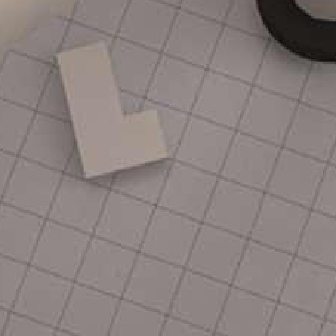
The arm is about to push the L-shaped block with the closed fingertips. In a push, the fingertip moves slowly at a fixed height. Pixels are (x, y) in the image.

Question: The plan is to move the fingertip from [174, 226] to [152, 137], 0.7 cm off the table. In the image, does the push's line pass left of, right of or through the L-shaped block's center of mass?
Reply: Right of it

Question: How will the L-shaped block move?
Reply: It slides, and turns counterclockwise by about 20° (seen from above).
